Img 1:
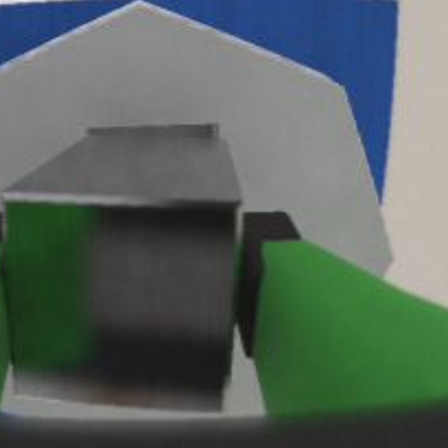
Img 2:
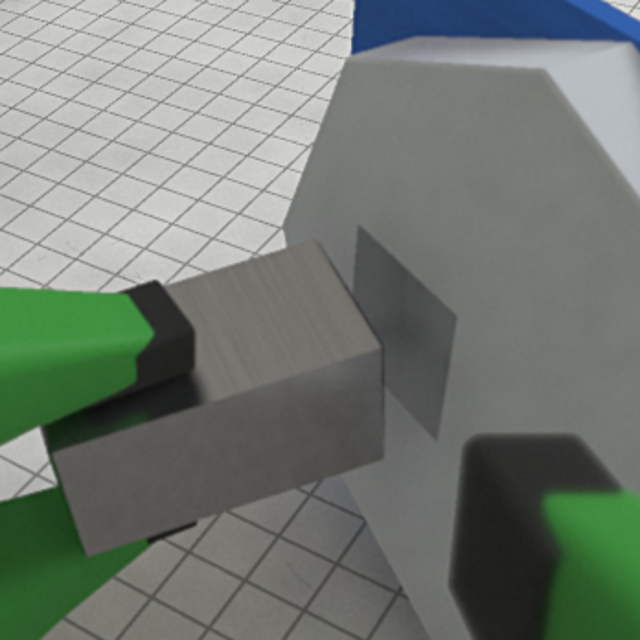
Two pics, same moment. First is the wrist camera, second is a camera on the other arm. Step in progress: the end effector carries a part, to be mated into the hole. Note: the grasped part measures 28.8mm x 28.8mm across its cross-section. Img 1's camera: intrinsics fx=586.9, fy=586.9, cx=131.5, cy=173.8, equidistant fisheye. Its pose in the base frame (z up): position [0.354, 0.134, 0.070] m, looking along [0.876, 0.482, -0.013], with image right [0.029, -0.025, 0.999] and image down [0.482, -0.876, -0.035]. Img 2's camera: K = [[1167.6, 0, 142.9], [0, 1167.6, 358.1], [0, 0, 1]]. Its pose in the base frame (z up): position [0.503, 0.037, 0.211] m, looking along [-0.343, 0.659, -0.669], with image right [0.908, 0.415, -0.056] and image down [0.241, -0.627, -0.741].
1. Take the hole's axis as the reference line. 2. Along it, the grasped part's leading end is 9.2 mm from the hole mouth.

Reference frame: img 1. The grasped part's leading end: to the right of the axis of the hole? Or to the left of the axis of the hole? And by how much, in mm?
0 mm
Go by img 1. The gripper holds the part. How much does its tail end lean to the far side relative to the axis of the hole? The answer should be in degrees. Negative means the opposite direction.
-10
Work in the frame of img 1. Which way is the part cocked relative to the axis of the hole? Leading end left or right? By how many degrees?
6° right
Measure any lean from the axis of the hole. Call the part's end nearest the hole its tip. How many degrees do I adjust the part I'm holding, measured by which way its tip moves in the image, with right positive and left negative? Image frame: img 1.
-6°
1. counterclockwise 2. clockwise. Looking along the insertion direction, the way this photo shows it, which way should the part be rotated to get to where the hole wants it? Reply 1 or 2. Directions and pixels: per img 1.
1
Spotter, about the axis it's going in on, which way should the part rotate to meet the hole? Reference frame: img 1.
Counterclockwise
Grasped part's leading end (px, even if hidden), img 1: (156, 203)
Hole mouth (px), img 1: (154, 187)
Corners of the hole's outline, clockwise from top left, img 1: (85, 128), (219, 123), (217, 242), (94, 247)
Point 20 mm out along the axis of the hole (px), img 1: (158, 226)
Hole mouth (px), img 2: (397, 332)
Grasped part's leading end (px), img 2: (352, 348)
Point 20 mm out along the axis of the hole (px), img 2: (299, 369)
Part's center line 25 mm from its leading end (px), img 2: (218, 391)
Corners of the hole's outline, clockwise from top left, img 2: (357, 223), (457, 316), (437, 442), (347, 346)
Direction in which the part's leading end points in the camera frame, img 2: [0.95, -0.30, 0.08]
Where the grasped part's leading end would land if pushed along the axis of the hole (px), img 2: (396, 331)
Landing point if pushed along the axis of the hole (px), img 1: (154, 187)
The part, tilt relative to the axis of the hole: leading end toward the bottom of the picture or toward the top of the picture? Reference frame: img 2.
Down
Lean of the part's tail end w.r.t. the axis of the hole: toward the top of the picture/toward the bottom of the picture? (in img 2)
Up
